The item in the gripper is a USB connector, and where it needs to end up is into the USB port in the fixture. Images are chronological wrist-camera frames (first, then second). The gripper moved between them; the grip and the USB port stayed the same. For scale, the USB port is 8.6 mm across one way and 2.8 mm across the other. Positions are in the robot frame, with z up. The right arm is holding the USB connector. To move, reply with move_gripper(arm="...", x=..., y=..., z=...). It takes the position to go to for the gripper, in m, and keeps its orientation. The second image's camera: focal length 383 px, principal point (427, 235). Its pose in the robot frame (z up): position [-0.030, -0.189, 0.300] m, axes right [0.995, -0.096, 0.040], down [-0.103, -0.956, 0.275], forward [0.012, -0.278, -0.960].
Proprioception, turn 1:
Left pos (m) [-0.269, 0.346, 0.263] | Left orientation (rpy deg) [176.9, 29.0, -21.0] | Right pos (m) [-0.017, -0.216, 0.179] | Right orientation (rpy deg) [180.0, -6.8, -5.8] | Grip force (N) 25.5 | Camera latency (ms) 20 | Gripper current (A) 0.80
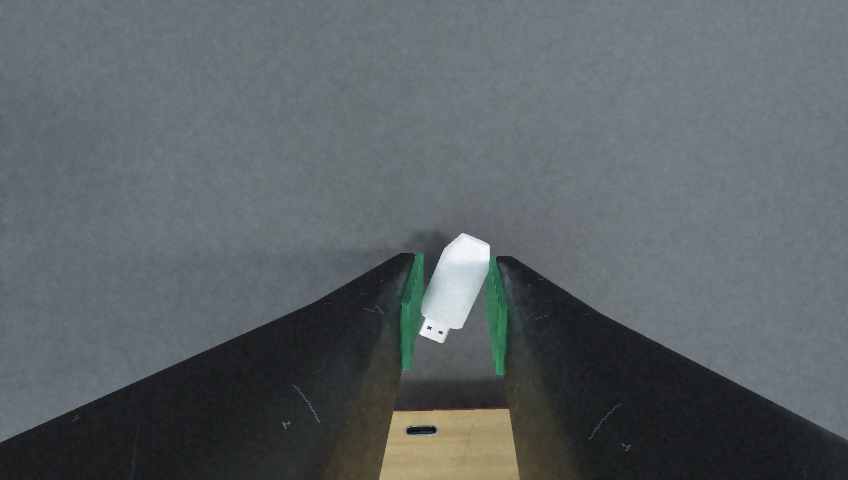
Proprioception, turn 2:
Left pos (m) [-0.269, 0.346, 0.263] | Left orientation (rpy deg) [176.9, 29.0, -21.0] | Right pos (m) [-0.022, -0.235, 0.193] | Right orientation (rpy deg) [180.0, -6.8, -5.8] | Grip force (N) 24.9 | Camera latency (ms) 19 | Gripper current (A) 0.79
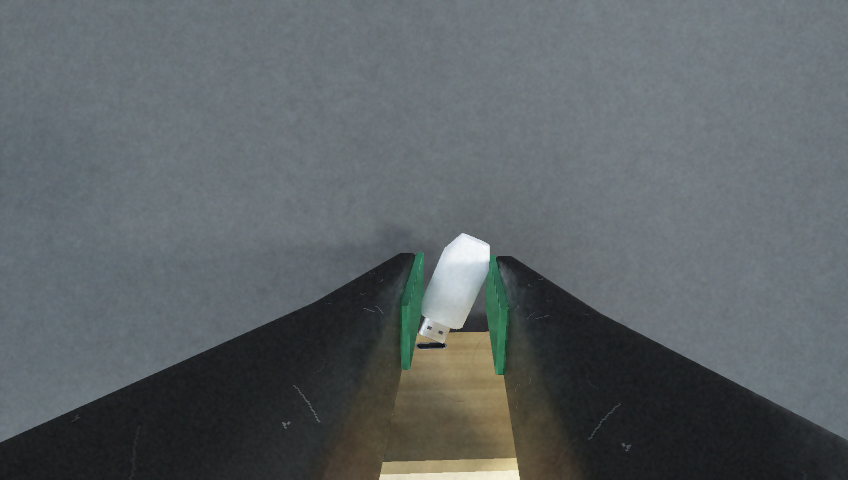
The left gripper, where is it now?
[-0.269, 0.346, 0.263]

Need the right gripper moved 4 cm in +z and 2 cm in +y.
move_gripper(arm="right", x=-0.022, y=-0.215, z=0.233)

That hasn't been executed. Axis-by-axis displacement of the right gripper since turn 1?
[-0.005, -0.019, 0.014]
